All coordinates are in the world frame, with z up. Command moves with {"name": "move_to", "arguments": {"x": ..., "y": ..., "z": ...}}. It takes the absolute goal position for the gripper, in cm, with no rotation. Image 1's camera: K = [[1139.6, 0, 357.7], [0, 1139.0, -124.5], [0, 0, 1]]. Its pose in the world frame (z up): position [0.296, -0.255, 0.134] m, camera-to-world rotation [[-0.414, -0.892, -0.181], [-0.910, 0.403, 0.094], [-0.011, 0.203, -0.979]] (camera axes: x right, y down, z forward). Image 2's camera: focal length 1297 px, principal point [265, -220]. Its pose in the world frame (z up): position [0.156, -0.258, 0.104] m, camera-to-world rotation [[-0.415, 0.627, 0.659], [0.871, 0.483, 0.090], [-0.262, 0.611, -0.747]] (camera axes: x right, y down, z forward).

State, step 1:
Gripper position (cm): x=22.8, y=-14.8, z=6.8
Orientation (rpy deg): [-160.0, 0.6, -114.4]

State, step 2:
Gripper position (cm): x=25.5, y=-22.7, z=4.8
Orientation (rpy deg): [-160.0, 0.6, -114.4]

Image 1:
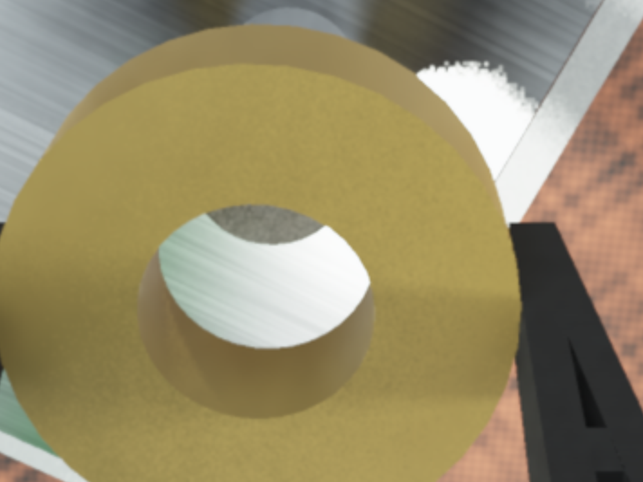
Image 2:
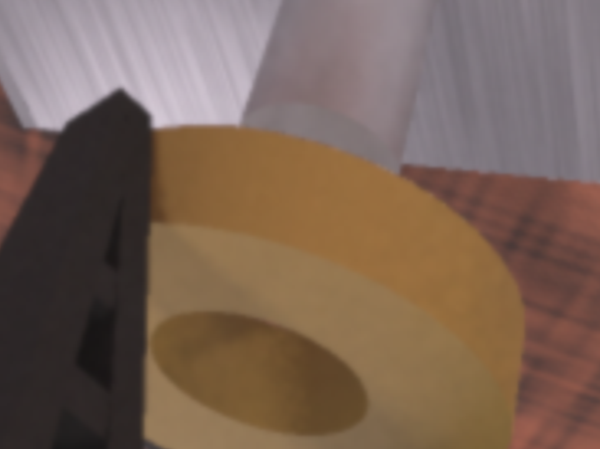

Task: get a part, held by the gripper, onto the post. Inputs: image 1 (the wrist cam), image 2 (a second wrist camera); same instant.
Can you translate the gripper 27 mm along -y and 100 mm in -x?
{"name": "move_to", "arguments": {"x": 15.5, "y": -25.4, "z": 4.8}}

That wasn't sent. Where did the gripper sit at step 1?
x=22.8, y=-14.8, z=6.8

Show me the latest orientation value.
[-160.0, 0.6, -114.4]
